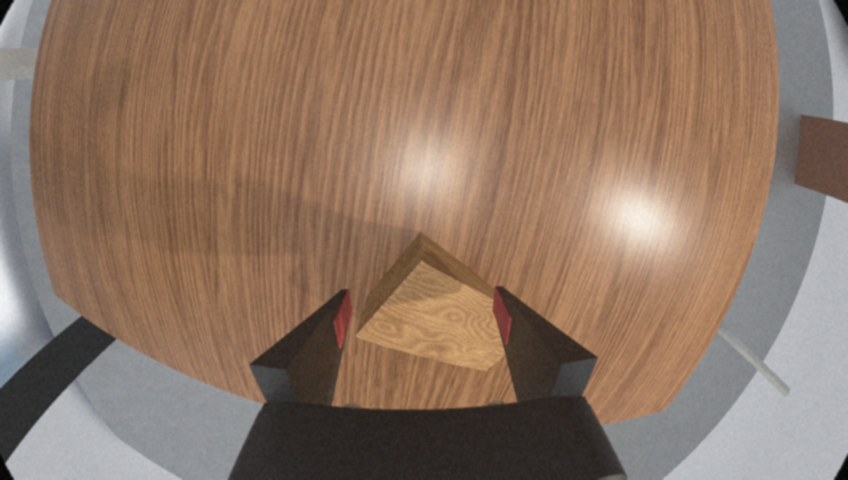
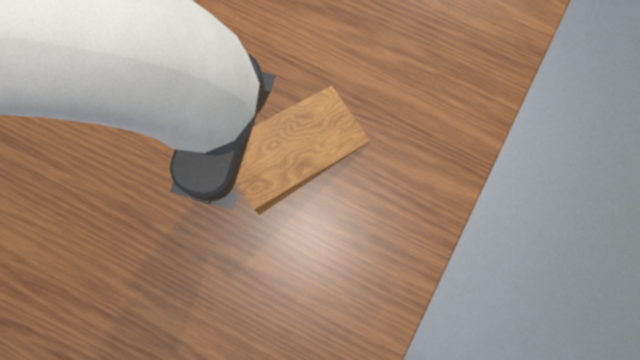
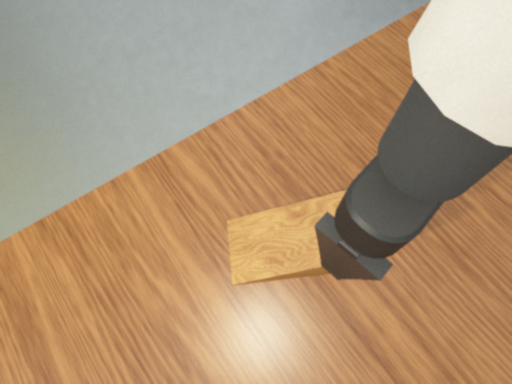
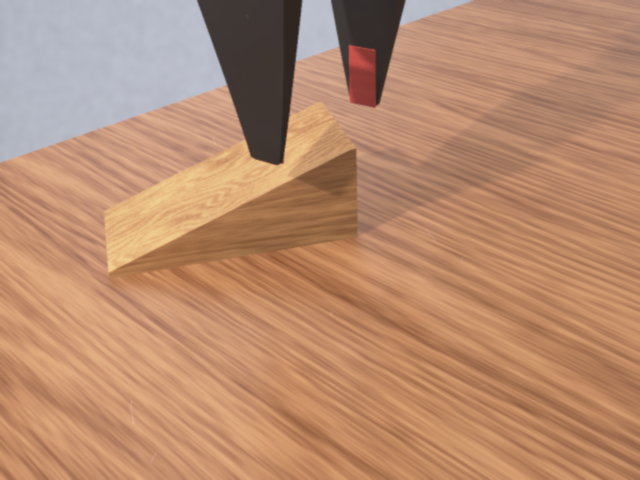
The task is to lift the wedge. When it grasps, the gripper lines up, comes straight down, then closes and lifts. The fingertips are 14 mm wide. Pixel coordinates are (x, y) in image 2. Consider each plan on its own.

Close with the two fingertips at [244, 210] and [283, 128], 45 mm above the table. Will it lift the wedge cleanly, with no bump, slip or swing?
No.

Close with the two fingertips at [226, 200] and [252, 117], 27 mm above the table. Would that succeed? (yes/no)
no
